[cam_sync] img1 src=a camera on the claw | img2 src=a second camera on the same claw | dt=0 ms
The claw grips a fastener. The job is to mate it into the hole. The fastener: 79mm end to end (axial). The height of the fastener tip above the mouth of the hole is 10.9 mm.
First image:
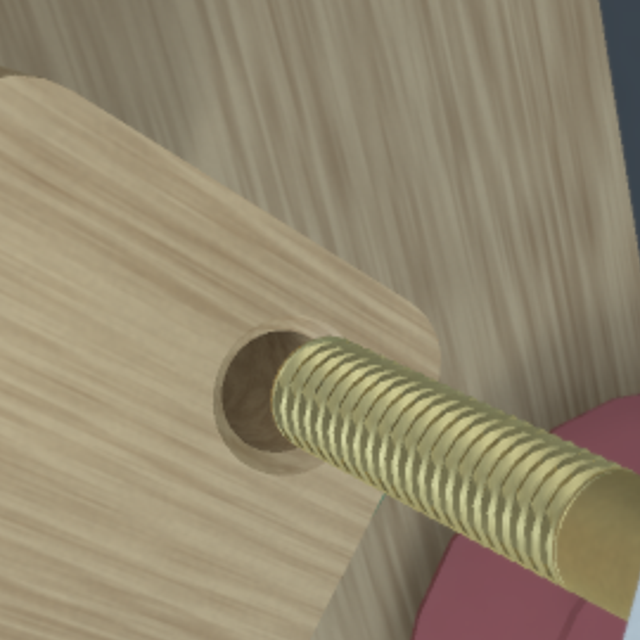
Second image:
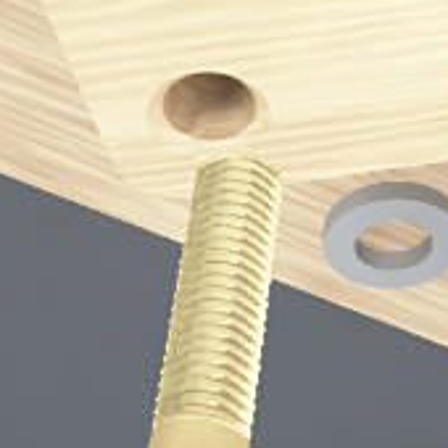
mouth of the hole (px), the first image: (291, 396)
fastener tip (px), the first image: (321, 393)
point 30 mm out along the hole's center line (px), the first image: (462, 474)
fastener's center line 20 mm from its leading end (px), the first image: (450, 456)
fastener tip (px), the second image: (239, 180)
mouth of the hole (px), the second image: (208, 117)
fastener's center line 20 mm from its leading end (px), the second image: (221, 299)
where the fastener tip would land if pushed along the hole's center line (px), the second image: (241, 120)
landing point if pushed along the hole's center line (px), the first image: (263, 367)
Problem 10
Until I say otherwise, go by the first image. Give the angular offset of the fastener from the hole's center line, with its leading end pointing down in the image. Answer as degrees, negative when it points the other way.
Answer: -2
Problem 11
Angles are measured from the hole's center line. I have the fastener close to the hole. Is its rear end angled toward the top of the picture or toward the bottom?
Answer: Bottom
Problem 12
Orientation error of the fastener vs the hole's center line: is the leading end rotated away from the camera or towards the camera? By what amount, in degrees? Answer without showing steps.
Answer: 4° towards
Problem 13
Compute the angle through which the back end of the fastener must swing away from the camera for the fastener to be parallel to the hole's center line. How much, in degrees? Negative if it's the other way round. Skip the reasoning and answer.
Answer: -4
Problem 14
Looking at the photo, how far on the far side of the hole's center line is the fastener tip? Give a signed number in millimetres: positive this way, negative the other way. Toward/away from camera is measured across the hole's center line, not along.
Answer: -4.2
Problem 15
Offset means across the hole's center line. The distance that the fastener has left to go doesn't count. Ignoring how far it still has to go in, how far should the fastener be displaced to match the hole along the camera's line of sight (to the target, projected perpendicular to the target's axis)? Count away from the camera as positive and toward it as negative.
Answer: +4.2 mm
